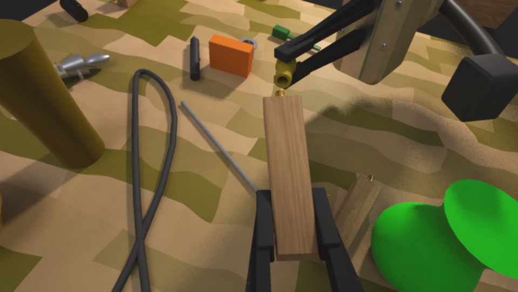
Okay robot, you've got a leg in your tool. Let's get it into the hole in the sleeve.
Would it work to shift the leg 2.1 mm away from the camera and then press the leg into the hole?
Not yet. Swing the leg's tail end 12.5° left and 5.6° toward the camera, pivoting on its tip. Then make that move, and slide it straight in.
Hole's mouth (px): (282, 81)
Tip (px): (279, 92)
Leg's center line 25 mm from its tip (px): (283, 125)
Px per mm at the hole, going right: 1.5
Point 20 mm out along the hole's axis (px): (278, 100)
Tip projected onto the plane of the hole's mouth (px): (282, 78)
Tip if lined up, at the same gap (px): (279, 95)
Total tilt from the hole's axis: 13.7°
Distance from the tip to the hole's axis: 2.1 mm
